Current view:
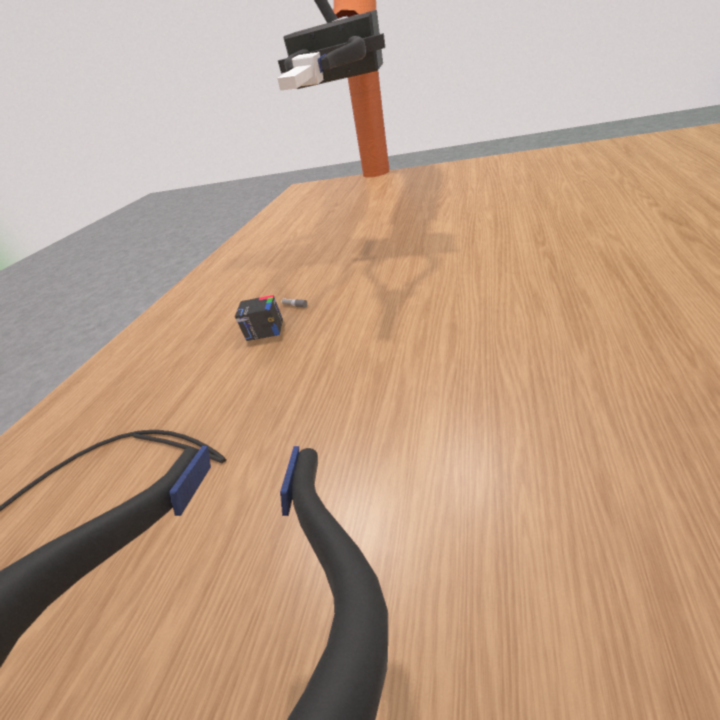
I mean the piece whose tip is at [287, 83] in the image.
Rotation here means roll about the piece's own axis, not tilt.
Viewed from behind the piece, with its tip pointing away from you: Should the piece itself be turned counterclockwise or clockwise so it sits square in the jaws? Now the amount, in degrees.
Clockwise, 5°

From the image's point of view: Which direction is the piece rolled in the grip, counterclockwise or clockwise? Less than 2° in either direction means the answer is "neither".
Clockwise
